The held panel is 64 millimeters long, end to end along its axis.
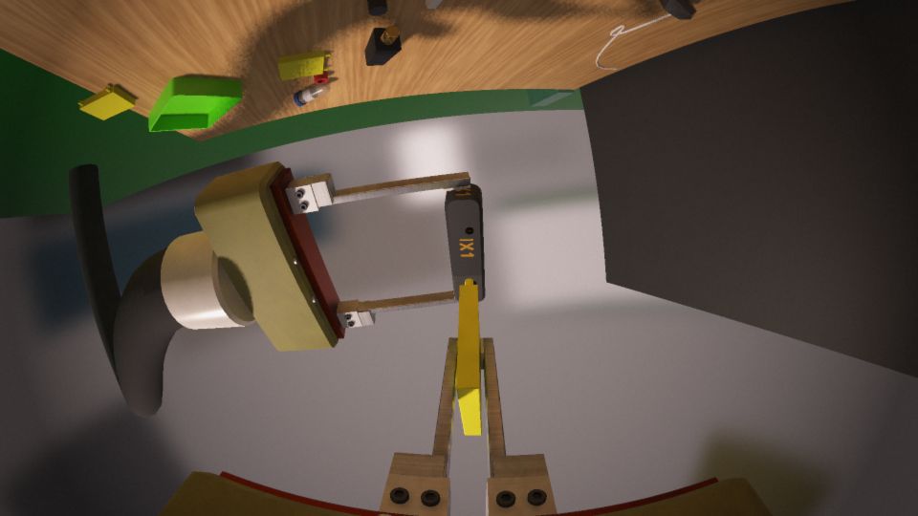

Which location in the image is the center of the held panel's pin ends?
[471, 308]

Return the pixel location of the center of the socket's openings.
[471, 258]

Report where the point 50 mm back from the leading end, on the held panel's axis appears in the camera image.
[471, 388]

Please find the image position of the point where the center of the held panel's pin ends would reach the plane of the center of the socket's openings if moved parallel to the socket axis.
[471, 266]

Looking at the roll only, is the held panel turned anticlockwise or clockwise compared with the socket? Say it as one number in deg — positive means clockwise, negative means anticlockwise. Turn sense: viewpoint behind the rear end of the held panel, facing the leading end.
0

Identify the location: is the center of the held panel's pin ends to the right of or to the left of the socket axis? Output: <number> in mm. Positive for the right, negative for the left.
0

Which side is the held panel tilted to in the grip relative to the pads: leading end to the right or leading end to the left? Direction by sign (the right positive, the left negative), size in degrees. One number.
0

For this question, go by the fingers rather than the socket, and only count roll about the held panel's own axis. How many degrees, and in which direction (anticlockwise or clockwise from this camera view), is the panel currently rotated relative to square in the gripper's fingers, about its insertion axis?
3°, anticlockwise

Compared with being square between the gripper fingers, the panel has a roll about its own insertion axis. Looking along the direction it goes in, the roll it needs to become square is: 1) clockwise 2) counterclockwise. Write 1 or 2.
1

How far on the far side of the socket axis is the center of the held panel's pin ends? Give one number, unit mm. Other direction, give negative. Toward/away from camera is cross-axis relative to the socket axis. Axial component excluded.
+7
